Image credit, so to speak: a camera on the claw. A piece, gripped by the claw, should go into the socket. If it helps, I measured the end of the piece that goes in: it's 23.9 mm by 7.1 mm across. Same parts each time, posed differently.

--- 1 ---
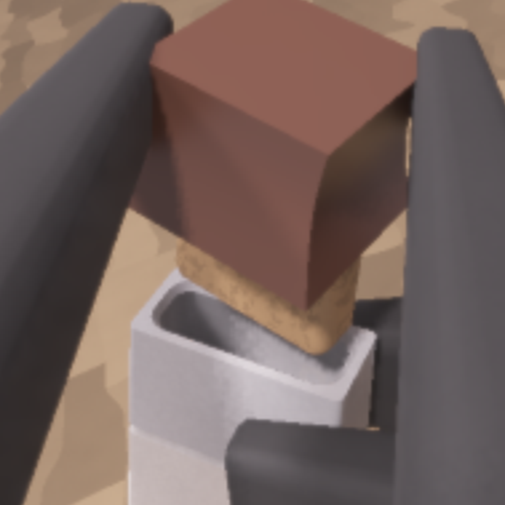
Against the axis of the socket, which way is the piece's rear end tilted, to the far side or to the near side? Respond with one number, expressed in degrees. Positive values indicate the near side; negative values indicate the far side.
1

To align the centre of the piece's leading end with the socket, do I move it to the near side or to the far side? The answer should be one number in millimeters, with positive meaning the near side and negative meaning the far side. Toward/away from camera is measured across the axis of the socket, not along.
1.8

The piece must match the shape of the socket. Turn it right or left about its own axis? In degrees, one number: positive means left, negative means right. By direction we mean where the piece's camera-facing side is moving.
-10

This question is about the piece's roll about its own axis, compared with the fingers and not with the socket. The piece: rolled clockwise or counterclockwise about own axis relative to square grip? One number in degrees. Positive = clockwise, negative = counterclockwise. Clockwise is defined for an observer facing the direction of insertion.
29

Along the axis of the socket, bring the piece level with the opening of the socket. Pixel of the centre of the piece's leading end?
(259, 319)

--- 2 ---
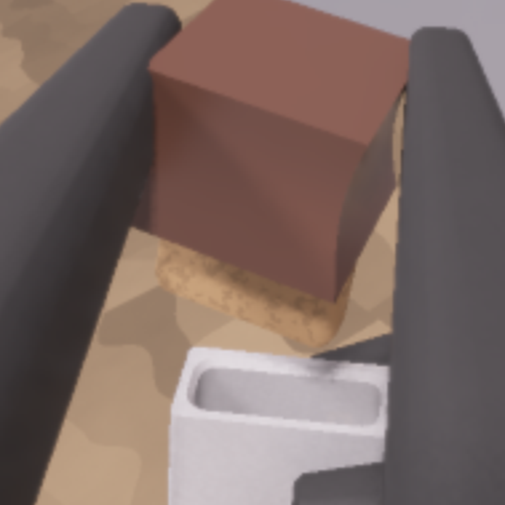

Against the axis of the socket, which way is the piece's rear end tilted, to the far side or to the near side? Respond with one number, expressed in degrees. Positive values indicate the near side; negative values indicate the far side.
1

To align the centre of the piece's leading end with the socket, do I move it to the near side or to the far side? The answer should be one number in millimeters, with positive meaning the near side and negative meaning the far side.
-3.3

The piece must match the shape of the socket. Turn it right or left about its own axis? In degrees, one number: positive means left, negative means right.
-13

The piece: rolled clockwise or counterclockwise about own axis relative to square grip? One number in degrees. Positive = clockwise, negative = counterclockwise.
15

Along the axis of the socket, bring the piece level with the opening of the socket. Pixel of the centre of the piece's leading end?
(242, 411)

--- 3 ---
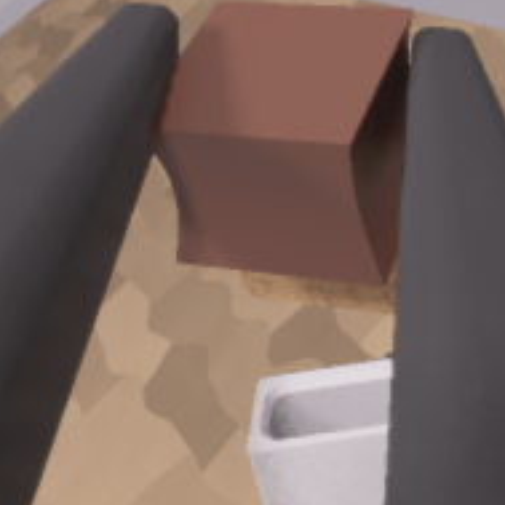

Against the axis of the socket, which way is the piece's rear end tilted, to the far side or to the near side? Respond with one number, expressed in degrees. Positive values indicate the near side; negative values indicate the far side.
6

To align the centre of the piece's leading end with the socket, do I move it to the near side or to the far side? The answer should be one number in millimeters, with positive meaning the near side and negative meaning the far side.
2.4

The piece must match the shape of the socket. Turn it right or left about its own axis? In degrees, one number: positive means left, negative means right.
-18

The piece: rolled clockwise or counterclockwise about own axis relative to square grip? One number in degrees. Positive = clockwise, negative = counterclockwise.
15

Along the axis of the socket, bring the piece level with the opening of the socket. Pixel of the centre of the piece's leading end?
(361, 383)

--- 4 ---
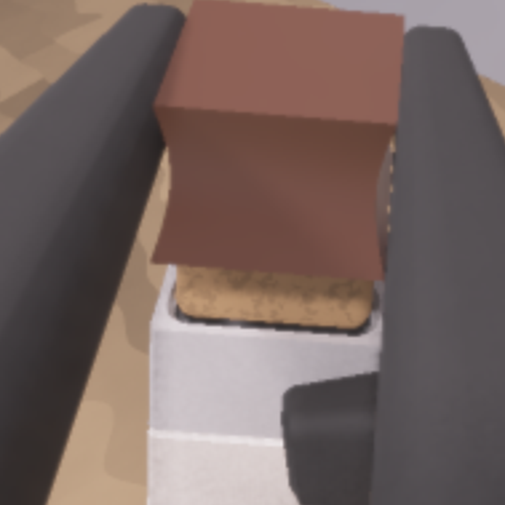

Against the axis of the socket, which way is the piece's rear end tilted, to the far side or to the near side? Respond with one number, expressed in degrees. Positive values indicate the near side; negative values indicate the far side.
0

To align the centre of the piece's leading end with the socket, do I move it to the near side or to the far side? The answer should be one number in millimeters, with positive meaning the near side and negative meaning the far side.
0.0

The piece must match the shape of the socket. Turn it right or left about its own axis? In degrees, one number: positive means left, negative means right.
0

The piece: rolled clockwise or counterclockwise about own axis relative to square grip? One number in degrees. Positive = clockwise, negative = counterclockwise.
0

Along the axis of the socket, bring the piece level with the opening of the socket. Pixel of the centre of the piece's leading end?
(274, 302)

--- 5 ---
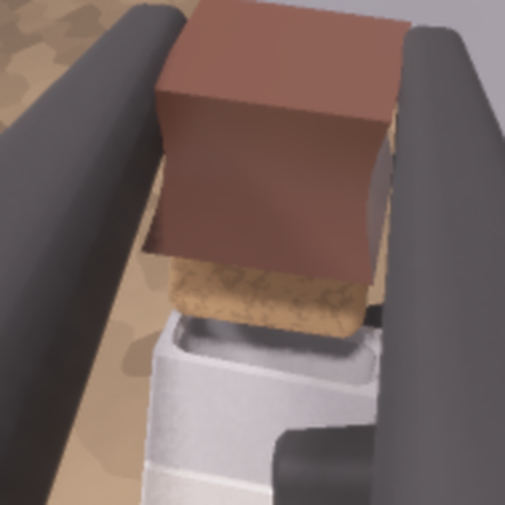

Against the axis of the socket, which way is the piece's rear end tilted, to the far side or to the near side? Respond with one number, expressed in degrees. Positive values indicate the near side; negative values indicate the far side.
1

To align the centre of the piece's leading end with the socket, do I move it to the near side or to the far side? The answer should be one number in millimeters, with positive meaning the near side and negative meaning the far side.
0.3

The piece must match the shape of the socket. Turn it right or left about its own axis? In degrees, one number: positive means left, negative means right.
3

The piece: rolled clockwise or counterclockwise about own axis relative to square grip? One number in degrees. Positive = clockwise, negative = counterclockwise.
4

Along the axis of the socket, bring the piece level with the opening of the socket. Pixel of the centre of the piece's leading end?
(263, 340)

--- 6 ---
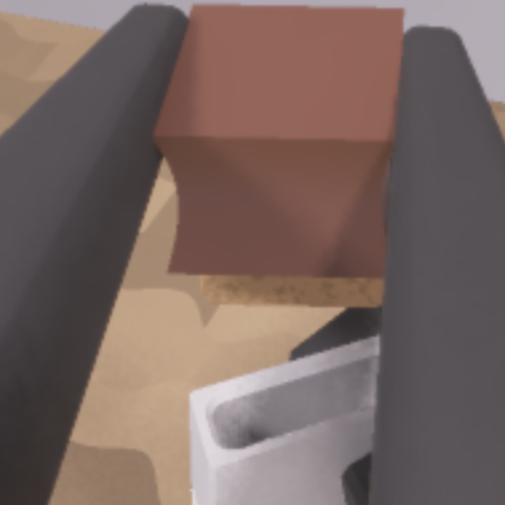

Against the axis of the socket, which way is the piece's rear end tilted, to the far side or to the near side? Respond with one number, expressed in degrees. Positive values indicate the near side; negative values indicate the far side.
4

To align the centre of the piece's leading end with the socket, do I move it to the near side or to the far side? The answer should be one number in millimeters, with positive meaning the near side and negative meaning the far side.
3.8

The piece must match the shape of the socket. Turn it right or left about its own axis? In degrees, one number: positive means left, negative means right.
-24

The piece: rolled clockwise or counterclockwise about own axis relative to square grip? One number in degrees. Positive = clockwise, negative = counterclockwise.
0

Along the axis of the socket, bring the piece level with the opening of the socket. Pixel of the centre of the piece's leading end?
(296, 371)

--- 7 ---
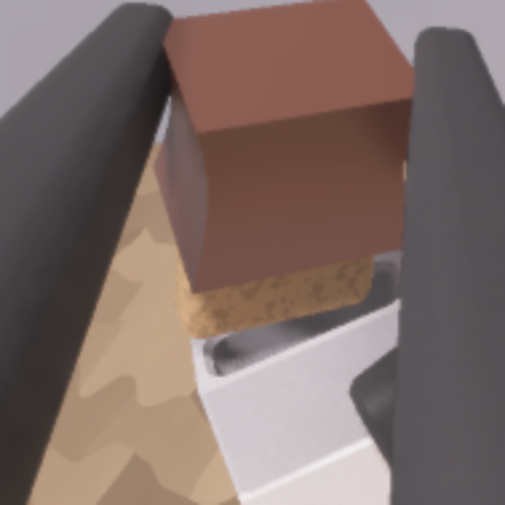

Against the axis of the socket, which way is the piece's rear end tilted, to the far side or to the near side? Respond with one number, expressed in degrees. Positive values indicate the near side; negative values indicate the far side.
9

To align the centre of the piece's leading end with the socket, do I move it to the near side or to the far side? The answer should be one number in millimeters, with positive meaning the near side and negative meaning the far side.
0.0

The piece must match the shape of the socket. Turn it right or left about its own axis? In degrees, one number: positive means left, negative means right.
6

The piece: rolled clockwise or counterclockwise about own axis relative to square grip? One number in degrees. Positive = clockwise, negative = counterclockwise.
-23

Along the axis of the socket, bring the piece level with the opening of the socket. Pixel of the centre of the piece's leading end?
(283, 326)

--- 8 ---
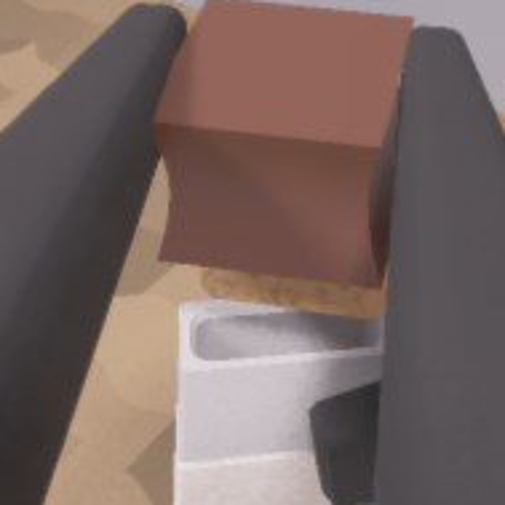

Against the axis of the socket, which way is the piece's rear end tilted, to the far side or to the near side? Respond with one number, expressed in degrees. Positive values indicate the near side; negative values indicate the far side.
5

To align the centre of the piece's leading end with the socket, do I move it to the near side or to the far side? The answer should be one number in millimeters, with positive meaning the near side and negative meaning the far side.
-4.4

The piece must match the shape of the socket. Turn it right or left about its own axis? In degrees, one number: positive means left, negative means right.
-20

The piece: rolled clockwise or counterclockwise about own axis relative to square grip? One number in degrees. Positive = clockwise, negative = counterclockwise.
7

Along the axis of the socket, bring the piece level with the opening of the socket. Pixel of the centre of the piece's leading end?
(292, 353)
